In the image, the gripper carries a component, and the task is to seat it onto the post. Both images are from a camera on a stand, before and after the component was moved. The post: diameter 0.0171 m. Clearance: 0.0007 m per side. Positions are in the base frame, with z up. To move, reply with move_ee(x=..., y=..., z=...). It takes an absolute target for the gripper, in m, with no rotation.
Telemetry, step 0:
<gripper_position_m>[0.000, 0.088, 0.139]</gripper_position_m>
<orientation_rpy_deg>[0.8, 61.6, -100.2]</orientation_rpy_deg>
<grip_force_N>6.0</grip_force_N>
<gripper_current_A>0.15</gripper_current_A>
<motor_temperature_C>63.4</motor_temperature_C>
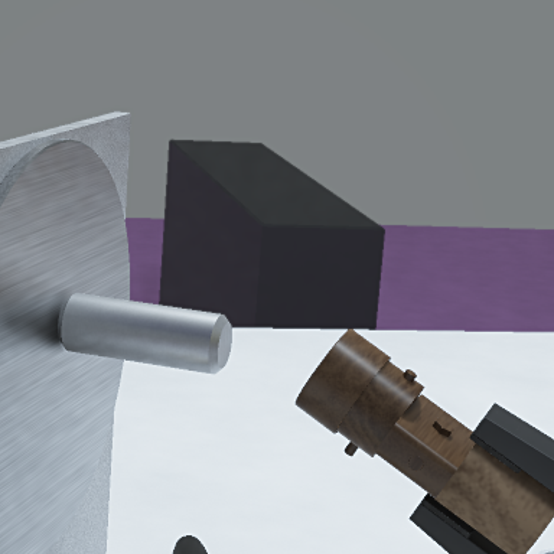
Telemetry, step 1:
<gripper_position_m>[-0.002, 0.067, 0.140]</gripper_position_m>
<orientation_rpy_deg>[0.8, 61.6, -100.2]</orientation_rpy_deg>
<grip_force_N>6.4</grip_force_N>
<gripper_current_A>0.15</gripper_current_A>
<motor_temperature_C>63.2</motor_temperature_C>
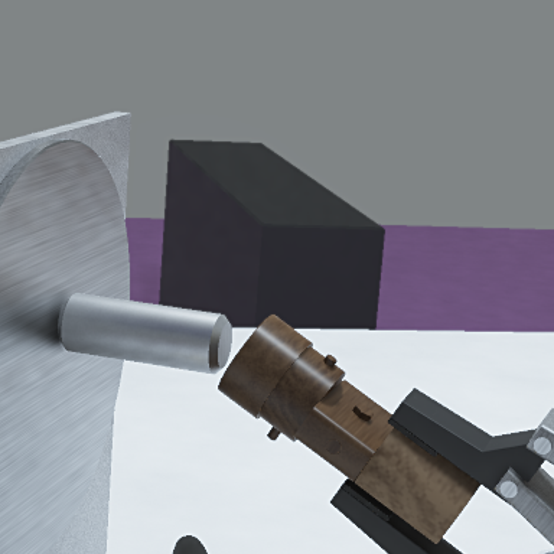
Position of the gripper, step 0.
[0.000, 0.088, 0.139]
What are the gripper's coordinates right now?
[-0.002, 0.067, 0.140]
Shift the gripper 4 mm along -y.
move_ee(x=-0.002, y=0.063, z=0.140)
